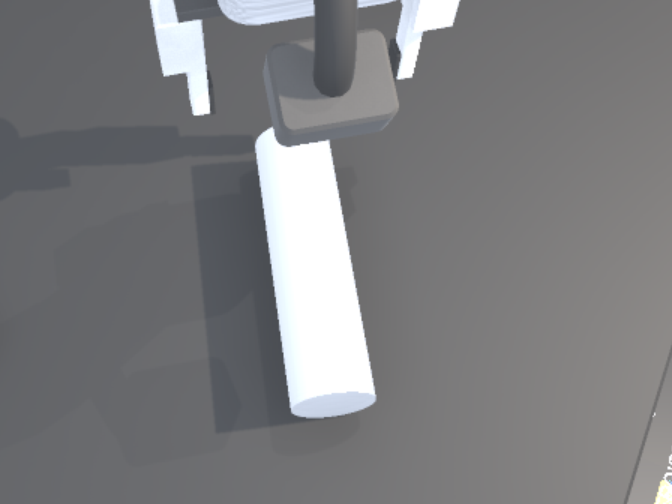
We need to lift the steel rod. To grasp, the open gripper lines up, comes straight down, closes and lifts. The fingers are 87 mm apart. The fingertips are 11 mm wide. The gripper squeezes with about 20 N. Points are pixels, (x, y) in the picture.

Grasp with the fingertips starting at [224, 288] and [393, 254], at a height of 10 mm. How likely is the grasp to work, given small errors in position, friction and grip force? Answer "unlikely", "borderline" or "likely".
likely
